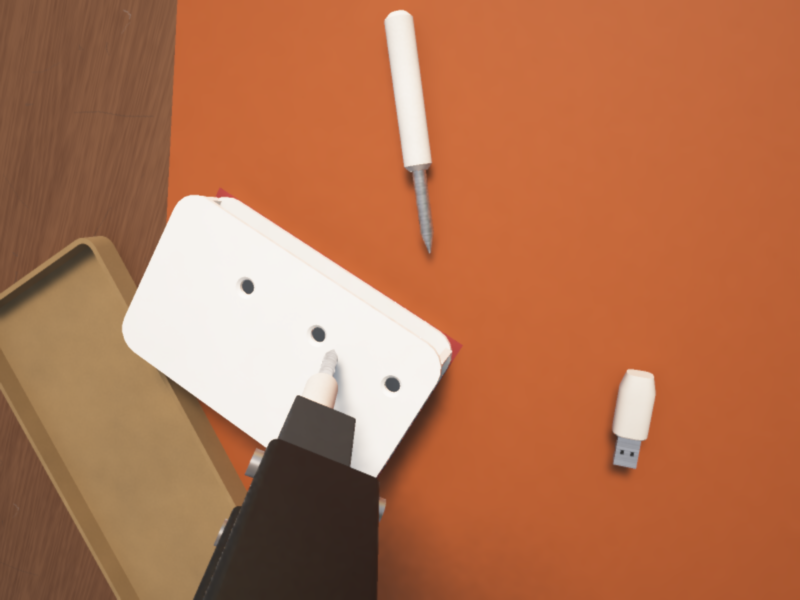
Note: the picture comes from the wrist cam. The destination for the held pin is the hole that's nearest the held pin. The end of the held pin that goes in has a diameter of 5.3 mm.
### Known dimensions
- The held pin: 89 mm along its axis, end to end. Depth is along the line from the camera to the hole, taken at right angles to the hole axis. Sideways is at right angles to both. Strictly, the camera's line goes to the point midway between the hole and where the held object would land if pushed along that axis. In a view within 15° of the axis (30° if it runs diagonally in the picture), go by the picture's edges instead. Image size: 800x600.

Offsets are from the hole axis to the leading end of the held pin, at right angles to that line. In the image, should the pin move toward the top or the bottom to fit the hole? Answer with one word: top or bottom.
top

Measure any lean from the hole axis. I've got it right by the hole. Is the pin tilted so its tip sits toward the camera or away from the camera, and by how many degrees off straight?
Tip away from the camera, 9°

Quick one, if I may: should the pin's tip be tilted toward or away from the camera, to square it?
Toward

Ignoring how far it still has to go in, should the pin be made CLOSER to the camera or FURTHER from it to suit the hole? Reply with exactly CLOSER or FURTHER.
FURTHER

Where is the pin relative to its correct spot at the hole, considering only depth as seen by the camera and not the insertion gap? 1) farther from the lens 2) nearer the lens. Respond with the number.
2

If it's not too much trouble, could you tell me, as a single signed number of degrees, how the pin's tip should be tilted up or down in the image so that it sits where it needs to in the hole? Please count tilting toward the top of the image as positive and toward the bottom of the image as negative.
-15°

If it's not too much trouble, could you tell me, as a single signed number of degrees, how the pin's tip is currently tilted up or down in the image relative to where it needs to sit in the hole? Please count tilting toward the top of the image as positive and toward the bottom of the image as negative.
+15°
